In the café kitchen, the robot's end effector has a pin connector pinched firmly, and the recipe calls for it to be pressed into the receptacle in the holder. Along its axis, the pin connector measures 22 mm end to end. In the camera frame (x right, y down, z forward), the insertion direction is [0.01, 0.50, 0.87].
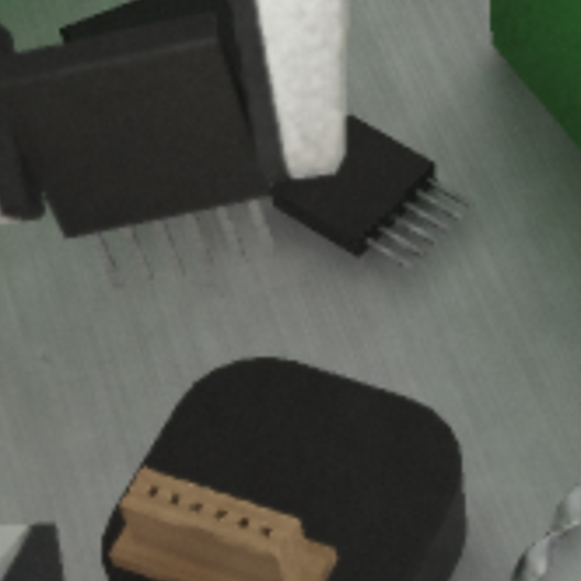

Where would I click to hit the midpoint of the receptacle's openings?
[208, 510]
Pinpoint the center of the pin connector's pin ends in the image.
[195, 270]
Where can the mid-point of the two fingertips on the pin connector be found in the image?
[151, 197]
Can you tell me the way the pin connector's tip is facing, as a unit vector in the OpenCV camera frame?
[0.13, 0.57, 0.81]
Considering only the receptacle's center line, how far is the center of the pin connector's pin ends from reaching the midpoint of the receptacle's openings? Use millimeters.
37 mm
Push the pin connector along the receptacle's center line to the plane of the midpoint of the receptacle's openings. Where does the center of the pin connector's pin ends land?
[262, 509]
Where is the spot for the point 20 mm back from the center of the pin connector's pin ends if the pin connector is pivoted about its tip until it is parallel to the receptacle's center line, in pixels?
[144, 88]
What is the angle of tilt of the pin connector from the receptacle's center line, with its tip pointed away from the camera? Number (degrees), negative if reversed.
-7
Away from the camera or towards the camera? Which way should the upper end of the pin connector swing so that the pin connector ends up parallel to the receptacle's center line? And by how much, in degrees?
Towards, 7°
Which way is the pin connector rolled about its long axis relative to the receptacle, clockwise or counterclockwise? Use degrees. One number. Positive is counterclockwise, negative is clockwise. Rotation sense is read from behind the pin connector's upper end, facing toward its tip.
31
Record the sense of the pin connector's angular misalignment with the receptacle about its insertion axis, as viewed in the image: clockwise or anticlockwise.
anticlockwise
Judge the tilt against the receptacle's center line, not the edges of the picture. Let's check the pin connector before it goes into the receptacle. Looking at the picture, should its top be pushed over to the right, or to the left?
Right
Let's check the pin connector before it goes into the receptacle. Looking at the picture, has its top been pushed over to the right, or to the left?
Left
